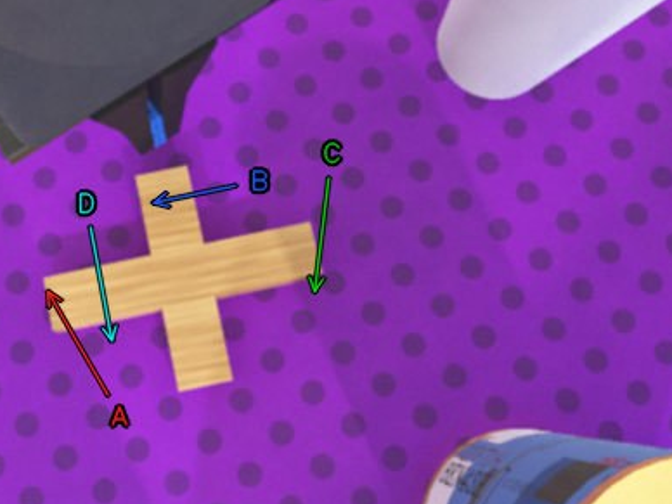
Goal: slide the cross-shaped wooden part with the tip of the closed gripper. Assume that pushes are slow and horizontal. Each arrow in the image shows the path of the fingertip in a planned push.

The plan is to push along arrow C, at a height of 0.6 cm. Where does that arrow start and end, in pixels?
From [328, 177] to [314, 291]

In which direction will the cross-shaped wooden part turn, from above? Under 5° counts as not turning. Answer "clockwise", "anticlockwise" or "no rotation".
clockwise
